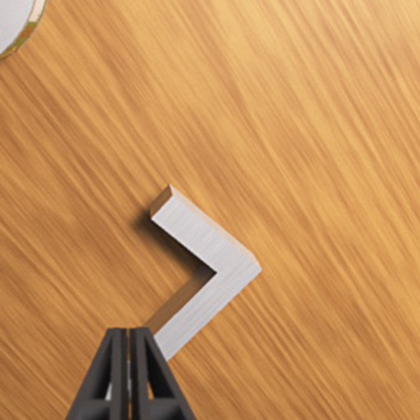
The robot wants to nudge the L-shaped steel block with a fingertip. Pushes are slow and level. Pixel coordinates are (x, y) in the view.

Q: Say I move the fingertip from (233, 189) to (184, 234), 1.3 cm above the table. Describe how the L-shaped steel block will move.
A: It slides, and turns counterclockwise by about 10° (seen from above).
